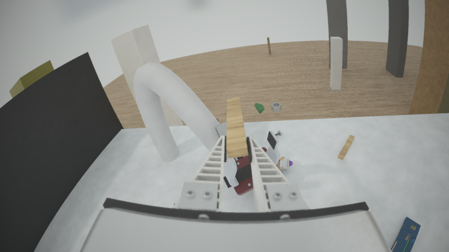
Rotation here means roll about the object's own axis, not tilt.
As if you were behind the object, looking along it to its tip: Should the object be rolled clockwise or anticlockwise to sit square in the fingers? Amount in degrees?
14° clockwise
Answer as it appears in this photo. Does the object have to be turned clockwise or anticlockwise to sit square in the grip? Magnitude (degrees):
14° clockwise
